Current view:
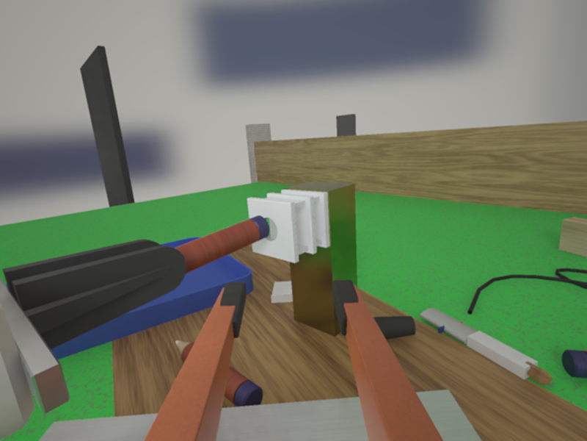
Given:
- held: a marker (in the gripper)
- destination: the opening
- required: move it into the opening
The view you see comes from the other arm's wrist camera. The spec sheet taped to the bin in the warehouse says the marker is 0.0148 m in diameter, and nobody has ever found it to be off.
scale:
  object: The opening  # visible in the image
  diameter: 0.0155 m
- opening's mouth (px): [268, 229]
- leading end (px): [263, 226]
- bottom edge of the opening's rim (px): [272, 240]
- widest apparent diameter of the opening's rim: 24 px
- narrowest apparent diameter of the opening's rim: 16 px
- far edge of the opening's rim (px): [261, 231]
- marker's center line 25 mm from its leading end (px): [229, 239]
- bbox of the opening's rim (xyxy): [260, 217, 277, 241]
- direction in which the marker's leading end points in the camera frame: [0.71, -0.31, 0.63]
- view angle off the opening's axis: 49°
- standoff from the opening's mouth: 3.1 mm
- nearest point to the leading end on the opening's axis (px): [265, 230]
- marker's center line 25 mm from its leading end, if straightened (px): [231, 236]
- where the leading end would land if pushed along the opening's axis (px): [266, 224]
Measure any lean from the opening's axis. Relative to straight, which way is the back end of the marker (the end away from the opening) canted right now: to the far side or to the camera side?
Far side
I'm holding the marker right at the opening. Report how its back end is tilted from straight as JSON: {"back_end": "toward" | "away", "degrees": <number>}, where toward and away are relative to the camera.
{"back_end": "away", "degrees": 6}
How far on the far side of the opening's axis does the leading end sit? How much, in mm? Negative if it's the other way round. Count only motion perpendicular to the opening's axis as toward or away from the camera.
+0.6
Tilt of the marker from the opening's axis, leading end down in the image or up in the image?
up
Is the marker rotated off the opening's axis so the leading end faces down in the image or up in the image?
up
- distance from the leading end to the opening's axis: 3.2 mm
